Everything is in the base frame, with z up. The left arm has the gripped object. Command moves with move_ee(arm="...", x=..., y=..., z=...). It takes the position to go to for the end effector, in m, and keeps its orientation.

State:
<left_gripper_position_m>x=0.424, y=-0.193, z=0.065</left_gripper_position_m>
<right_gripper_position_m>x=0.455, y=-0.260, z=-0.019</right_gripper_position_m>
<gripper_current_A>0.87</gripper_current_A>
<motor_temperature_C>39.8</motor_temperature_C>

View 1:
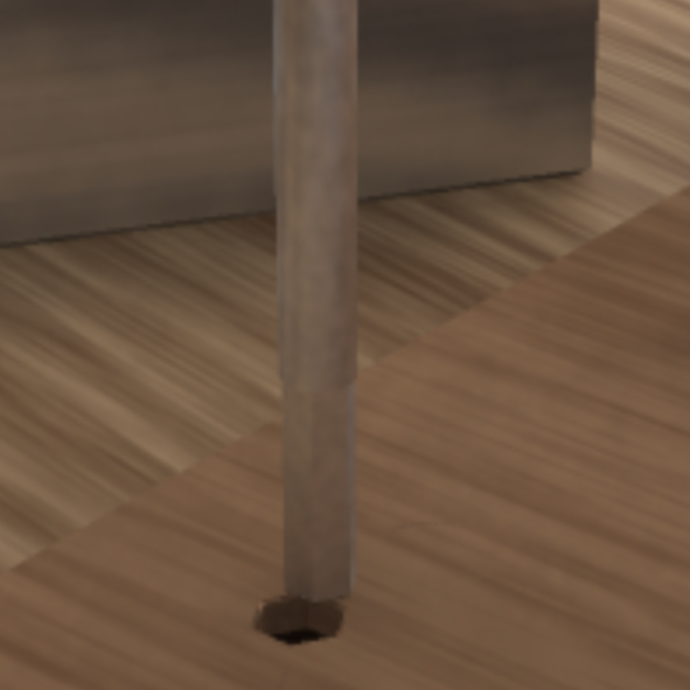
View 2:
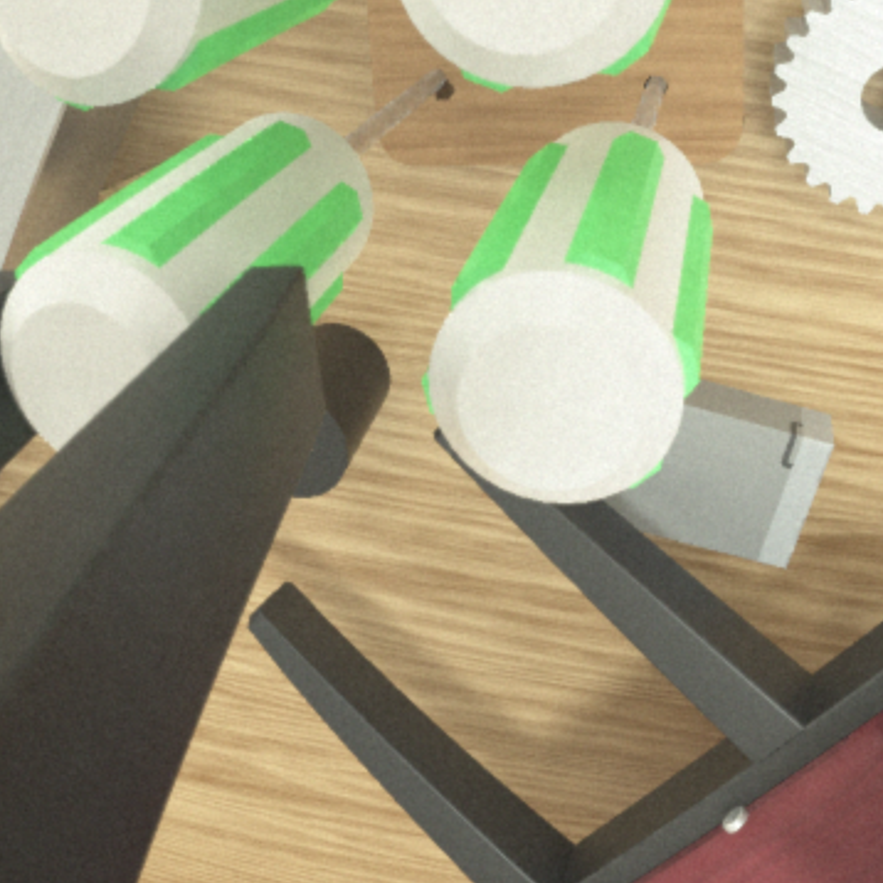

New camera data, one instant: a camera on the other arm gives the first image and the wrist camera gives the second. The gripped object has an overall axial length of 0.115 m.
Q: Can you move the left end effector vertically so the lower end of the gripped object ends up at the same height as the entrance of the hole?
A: move_ee(arm="left", x=0.424, y=-0.193, z=0.065)

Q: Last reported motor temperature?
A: 39.8 C
